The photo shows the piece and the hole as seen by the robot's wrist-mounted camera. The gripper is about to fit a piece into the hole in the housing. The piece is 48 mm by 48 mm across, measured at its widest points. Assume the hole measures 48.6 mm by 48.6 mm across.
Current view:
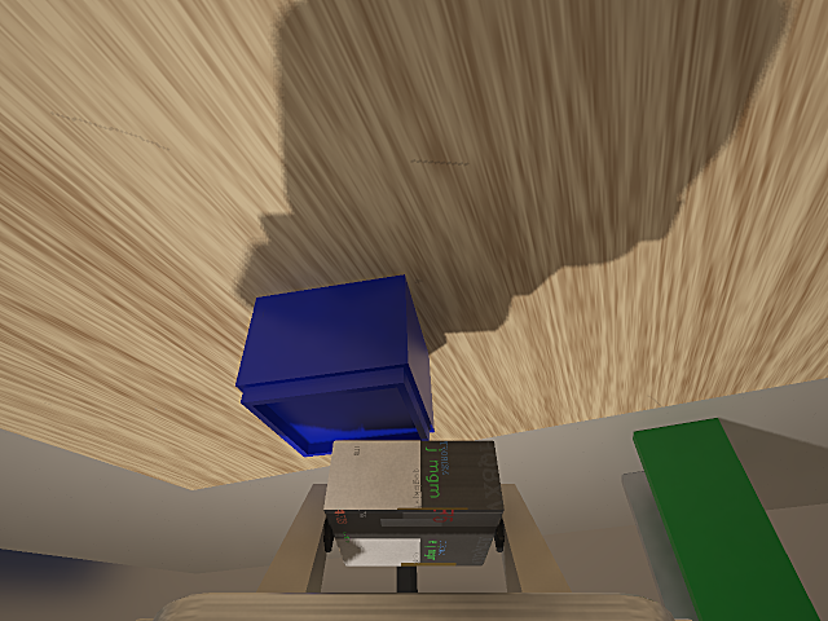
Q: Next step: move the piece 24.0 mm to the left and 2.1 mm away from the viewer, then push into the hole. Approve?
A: Not yet. Swing the piece's rear end 3 degrees to the right and 8 degrees away from the viewer, pivoting on its leading end. Roll it 11 degrees anticlockwise, as seen from its rear end. Then make that move, and slide it straight in.
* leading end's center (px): (413, 474)
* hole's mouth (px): (346, 425)
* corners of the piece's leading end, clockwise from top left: (336, 440), (491, 440), (475, 502), (352, 502)
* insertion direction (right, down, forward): [-0.04, -0.79, 0.61]
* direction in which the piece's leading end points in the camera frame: [0.00, -0.70, 0.72]
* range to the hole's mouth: 16.3 cm
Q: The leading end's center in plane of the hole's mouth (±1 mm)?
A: no
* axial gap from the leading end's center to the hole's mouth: 18.6 mm
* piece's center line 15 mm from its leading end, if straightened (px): (415, 523)
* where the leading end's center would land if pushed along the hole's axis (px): (411, 422)
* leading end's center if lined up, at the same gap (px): (343, 478)
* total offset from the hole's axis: 24.1 mm
